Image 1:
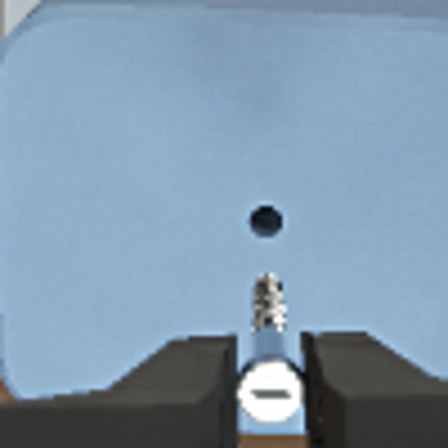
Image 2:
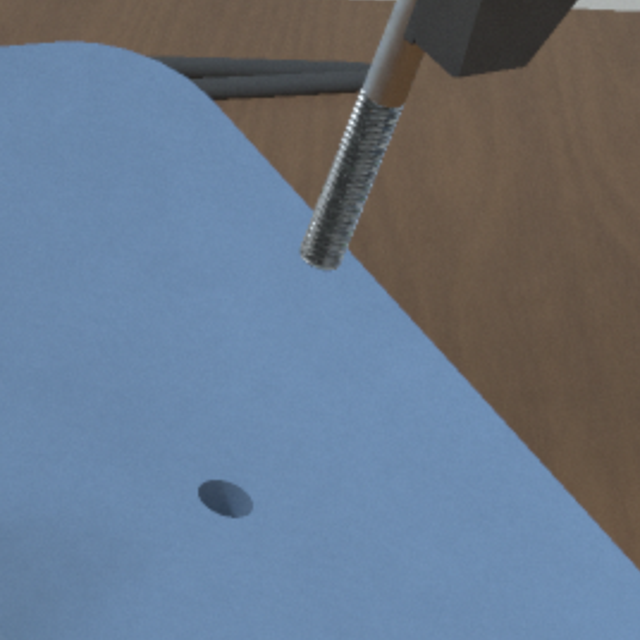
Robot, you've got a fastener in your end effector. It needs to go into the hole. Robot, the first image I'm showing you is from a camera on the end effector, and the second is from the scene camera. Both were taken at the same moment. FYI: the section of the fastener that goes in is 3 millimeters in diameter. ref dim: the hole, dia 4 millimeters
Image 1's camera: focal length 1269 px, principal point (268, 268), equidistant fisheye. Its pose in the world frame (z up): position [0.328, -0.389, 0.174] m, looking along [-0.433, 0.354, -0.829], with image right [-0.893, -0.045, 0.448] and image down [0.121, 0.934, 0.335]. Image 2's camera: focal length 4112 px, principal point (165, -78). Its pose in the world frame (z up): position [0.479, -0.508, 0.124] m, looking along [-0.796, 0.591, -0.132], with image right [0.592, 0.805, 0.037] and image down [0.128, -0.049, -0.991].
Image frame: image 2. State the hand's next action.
It's lined up and straight, so slide it straight in.
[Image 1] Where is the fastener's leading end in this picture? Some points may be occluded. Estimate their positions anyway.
(268, 286)
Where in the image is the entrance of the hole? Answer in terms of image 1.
(266, 222)
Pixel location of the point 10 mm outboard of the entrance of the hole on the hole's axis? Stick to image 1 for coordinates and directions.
(267, 251)
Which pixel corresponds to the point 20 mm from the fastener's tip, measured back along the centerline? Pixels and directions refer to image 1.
(270, 371)
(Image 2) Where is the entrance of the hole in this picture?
(225, 498)
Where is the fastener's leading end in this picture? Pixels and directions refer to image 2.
(319, 258)
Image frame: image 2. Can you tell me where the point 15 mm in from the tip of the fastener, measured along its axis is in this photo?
(392, 72)
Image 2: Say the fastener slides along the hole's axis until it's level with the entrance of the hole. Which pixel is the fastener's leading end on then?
(226, 498)
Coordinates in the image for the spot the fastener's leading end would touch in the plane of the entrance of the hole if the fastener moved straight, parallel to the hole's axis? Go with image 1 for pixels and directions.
(265, 222)
